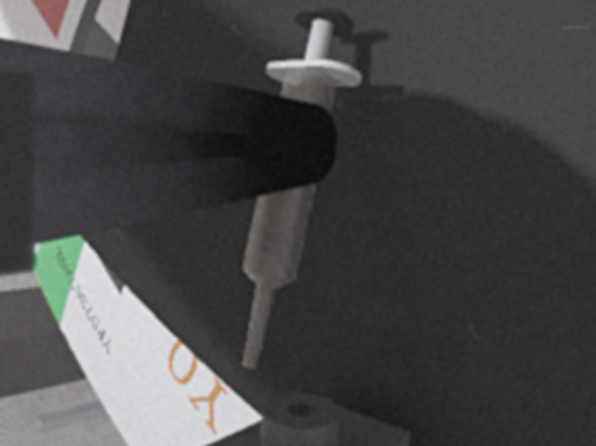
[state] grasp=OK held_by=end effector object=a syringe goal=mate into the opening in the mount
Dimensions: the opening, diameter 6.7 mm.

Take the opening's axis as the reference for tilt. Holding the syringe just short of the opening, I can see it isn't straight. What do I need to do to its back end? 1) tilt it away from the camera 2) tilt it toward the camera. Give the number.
2
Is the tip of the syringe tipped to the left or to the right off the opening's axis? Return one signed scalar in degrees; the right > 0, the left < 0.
-9
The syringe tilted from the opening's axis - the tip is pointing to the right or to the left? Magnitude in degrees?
Left, 9°
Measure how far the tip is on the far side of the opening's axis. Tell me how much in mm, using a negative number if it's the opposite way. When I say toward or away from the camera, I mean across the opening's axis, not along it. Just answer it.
8
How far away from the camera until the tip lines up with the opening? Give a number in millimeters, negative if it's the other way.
-8
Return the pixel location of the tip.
(250, 366)
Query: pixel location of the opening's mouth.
(300, 409)
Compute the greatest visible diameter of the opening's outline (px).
28 px
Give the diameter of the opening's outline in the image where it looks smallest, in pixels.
13 px
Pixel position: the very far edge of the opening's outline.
(300, 403)
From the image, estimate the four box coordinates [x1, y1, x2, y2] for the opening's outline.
[286, 403, 314, 416]
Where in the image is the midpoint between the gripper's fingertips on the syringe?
(308, 142)
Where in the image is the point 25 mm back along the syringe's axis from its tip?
(269, 270)
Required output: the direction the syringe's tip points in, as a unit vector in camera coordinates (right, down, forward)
[-0.20, 0.96, -0.17]
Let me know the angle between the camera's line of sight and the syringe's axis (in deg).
75°
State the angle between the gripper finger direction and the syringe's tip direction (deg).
105°
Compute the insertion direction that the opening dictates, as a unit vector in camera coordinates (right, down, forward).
[-0.05, 1.00, 0.01]
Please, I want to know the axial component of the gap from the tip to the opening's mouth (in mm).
8 mm
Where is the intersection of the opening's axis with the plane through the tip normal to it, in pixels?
(302, 382)
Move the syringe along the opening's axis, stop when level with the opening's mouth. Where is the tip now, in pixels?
(249, 392)
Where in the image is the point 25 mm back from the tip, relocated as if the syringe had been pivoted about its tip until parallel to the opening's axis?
(252, 271)
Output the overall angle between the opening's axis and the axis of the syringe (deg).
13°
